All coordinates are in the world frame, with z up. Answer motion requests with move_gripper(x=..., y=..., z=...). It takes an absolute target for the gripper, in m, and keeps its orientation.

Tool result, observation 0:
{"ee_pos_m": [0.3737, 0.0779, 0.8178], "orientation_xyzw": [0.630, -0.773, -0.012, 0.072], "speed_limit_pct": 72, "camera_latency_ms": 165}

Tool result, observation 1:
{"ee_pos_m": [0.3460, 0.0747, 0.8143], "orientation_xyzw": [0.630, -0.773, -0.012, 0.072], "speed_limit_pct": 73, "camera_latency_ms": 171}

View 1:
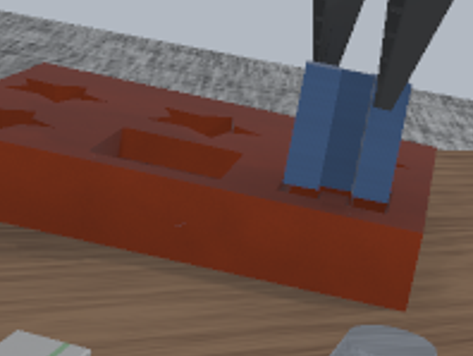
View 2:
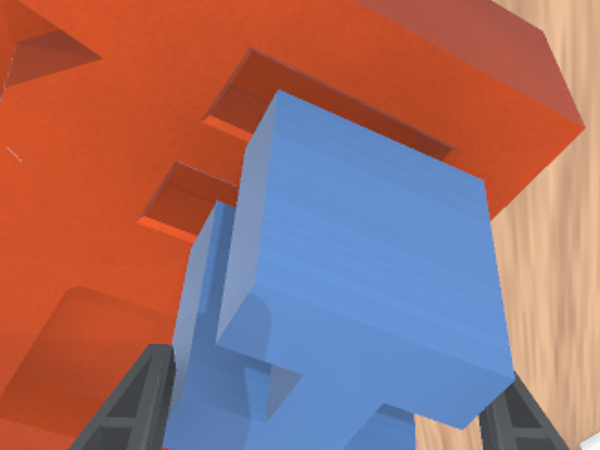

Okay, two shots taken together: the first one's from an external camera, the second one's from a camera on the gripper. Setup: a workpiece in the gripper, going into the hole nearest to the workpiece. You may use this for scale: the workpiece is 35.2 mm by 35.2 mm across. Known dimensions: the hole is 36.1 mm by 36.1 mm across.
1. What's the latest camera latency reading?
171 ms

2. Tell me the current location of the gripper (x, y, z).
[0.3460, 0.0747, 0.8143]
